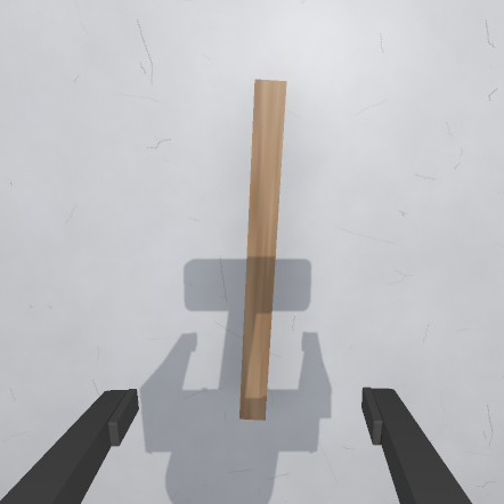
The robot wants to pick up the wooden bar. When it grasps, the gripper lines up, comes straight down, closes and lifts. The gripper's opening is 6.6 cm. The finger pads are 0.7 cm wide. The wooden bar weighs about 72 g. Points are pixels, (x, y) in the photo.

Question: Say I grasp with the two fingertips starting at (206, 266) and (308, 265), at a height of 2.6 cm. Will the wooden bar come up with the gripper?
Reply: Yes
